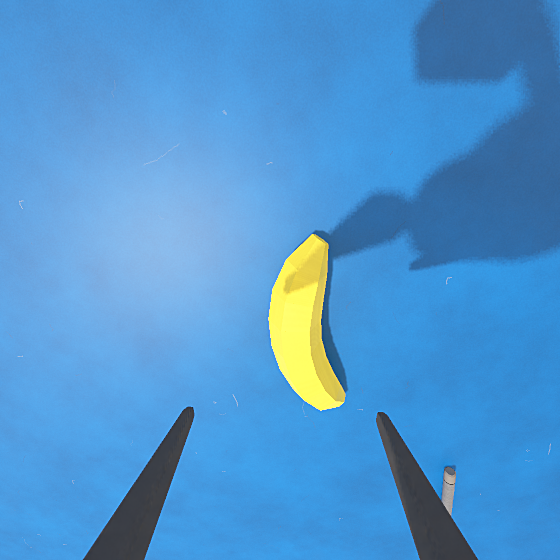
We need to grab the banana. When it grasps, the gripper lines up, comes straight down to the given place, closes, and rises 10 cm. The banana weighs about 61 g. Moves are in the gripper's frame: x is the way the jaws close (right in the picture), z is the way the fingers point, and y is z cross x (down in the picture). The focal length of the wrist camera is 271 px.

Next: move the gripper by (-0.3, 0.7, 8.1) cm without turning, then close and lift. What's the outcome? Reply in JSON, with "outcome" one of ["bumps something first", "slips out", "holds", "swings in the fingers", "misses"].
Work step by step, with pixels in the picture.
Open fingertips: (231, 311) and (329, 313)
Their height above the table: 0.9 cm
Way in: clear.
The fingers overlap it by 1.9 cm from their tips.
Width at the pads: 3.1 cm
Once gripped, the pads press on it head-on.
Weight: about 61 g
Center of mass: (304, 340), 1.7 cm horizontally from the middle of where it's gripped
The pads can hold that.
Answer: {"outcome": "holds"}

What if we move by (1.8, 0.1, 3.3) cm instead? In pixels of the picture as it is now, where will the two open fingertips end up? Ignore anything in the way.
(258, 353) and (394, 356)

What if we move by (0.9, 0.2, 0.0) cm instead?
(222, 417) and (403, 422)

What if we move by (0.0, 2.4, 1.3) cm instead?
(210, 428) and (358, 432)

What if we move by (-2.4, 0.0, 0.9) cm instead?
(138, 388) and (303, 393)
